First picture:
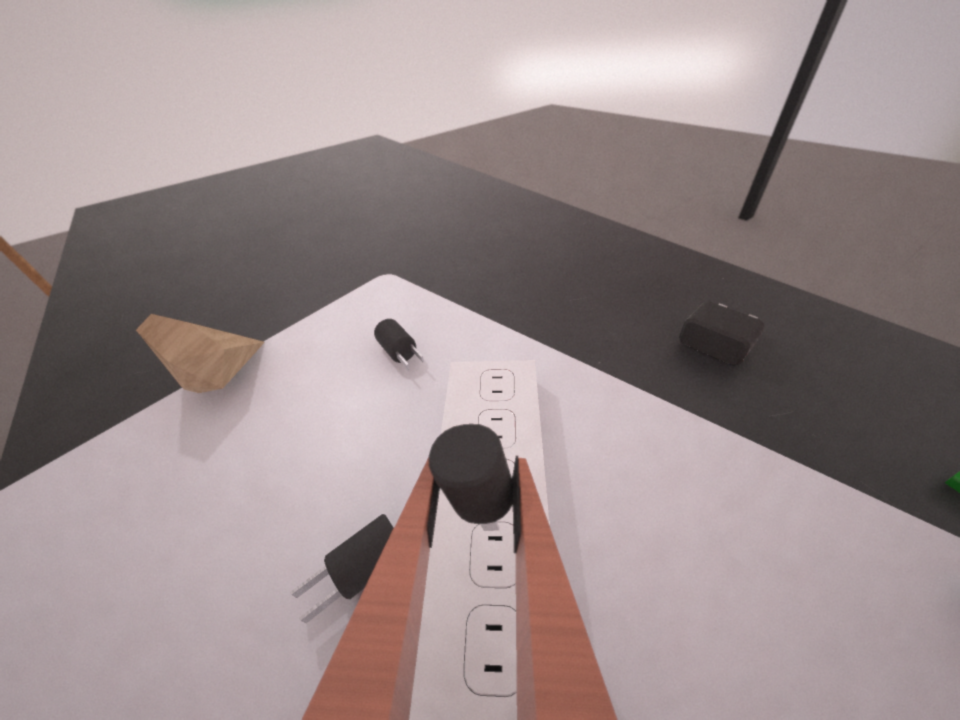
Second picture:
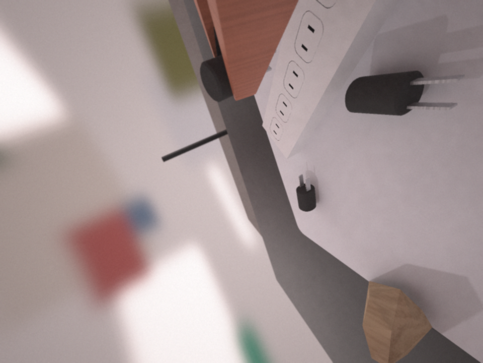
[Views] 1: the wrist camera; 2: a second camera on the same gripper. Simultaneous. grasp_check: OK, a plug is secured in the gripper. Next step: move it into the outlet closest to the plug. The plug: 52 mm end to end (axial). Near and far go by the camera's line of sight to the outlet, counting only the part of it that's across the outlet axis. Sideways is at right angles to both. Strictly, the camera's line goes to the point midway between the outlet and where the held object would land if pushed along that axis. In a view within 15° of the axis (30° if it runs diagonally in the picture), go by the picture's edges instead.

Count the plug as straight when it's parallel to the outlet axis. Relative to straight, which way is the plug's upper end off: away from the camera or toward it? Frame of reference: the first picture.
Its upper end is off toward the camera.
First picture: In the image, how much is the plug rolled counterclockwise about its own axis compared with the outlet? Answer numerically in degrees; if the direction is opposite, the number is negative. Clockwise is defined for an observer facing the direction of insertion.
0
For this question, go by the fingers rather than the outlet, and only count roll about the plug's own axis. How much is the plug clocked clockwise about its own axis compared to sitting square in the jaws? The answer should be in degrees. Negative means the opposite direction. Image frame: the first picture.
-1
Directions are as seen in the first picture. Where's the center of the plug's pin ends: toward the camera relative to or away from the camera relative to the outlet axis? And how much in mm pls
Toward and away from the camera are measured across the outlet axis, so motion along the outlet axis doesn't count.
Away, 5 mm
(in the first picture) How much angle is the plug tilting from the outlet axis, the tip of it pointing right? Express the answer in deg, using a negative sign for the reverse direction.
7
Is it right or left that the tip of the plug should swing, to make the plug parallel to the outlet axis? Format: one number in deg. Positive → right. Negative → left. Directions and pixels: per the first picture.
-7
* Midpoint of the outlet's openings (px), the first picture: [494, 552]
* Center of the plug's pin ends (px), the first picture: [491, 513]
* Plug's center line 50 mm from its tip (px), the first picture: [465, 454]
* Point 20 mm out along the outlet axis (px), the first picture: [492, 535]
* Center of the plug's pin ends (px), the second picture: [271, 58]
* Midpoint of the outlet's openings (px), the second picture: [307, 38]
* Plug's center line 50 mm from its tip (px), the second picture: [211, 82]
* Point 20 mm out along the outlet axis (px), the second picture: [285, 46]
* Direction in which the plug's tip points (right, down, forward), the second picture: [0.80, -0.51, 0.31]
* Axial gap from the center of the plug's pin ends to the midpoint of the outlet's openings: 30 mm
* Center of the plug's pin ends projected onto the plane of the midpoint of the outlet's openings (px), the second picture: [304, 46]
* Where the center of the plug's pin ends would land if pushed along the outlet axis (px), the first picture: [495, 540]
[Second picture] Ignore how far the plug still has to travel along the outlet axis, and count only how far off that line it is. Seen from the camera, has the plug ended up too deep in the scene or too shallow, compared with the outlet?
Too deep
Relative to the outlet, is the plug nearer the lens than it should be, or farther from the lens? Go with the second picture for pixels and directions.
Farther
